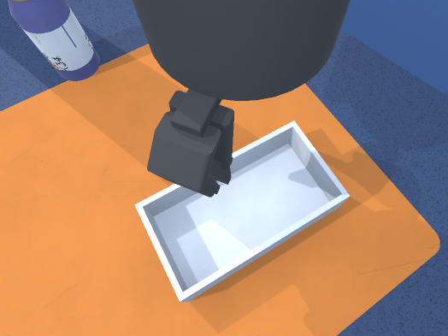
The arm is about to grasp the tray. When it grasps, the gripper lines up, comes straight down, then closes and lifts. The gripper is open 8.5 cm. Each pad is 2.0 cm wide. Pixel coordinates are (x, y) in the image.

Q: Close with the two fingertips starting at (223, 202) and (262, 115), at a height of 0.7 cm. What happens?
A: It's held firmly, and lifts cleanly.
